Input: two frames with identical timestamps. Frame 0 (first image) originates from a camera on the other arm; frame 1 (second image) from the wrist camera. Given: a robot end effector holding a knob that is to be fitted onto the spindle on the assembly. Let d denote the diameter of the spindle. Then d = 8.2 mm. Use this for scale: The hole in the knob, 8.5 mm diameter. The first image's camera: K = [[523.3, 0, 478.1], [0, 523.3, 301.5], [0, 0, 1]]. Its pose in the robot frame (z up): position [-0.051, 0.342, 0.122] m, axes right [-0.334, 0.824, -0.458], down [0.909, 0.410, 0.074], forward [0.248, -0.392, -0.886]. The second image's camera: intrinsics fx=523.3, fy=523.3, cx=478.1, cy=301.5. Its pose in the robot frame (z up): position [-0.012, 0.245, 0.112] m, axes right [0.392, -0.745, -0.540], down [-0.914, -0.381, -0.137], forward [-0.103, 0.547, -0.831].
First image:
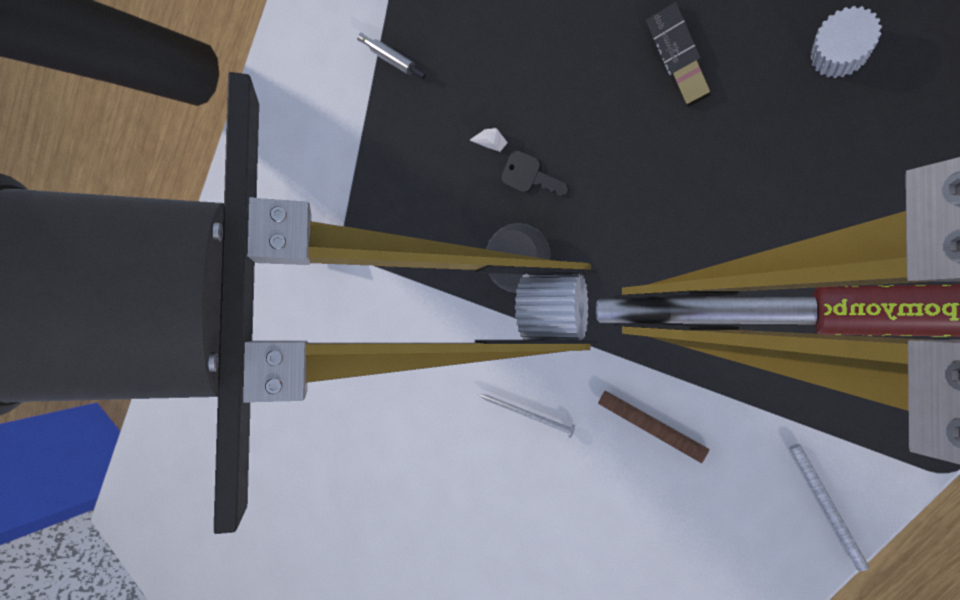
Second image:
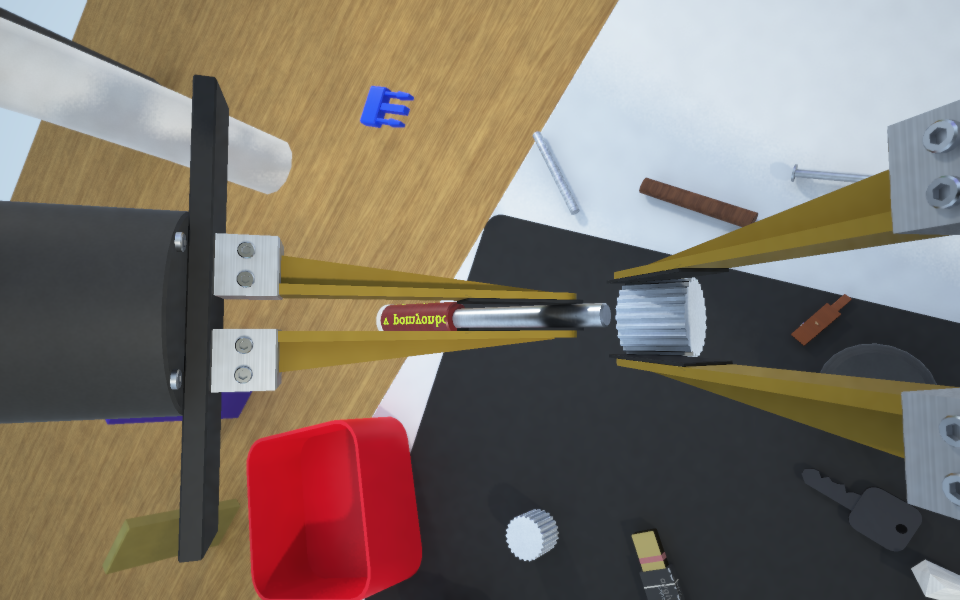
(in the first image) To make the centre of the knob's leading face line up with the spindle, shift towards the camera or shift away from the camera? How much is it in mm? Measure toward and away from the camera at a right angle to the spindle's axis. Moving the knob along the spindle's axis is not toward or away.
towards, 4.0 mm
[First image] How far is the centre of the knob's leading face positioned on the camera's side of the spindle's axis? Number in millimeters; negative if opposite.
-4.0
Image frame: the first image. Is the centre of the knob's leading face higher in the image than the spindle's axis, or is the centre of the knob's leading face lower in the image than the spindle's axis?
higher
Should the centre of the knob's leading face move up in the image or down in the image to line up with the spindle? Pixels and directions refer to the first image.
down
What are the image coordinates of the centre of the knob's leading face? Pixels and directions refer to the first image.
(581, 307)
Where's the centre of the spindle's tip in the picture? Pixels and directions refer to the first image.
(597, 310)
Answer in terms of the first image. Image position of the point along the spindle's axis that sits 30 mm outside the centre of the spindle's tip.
(515, 310)
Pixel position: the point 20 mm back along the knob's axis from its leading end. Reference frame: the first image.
(527, 307)
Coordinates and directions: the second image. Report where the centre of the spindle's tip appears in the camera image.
(606, 315)
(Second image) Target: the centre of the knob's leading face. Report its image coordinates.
(630, 318)
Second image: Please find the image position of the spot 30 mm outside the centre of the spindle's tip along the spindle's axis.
(701, 312)
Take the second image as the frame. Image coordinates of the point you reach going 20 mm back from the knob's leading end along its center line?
(693, 317)
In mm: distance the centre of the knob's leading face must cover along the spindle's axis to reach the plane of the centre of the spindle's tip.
6.4 mm
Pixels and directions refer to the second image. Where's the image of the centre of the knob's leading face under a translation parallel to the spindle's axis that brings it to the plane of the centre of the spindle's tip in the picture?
(611, 318)
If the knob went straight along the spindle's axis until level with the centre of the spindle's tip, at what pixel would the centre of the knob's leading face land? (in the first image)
(599, 307)
